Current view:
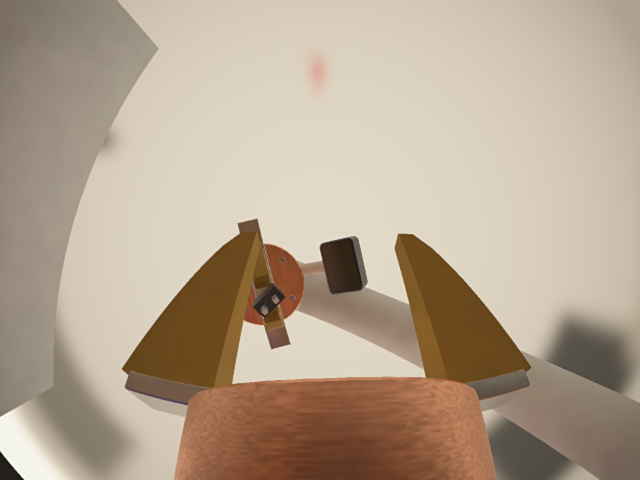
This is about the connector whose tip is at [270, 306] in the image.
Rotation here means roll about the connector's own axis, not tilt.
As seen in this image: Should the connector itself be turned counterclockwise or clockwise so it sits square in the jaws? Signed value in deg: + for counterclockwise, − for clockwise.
-31
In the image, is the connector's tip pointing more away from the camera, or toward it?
Toward
